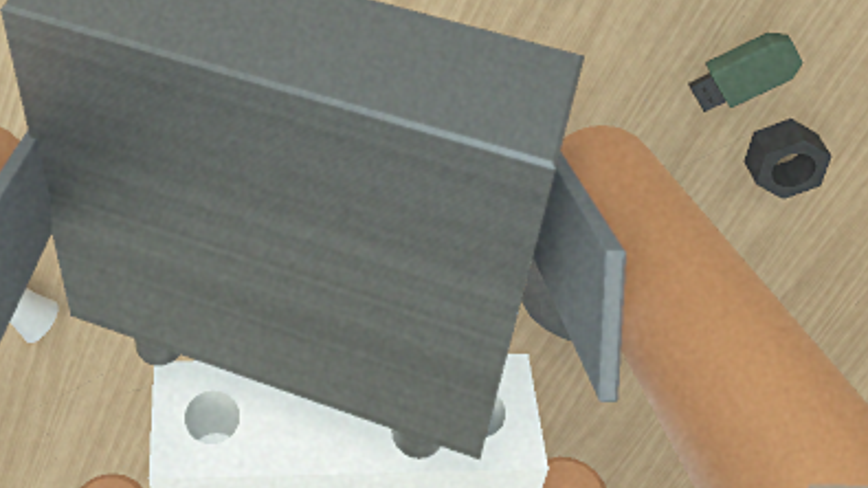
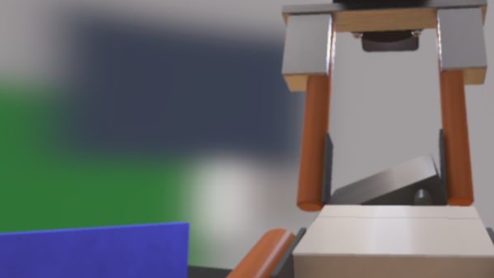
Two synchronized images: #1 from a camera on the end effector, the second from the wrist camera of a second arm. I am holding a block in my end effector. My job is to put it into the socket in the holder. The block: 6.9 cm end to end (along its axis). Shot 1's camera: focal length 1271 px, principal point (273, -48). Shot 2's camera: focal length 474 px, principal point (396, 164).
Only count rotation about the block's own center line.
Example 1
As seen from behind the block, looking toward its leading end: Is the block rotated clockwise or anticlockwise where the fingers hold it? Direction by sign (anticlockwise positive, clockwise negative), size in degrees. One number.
-20

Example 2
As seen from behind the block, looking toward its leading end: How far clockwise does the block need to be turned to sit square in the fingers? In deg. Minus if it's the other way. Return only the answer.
-20
